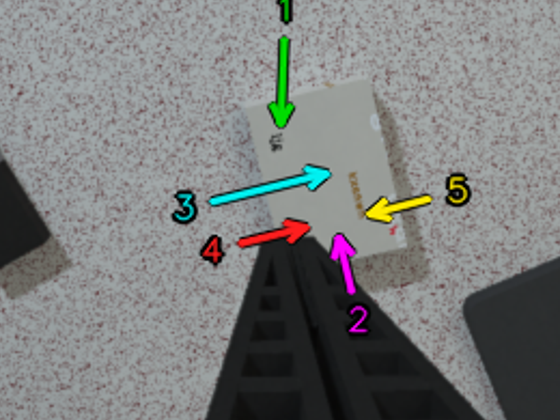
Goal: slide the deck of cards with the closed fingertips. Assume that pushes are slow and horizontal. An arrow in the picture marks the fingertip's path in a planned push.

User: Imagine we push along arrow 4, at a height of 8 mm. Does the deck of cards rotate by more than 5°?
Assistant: Yes.
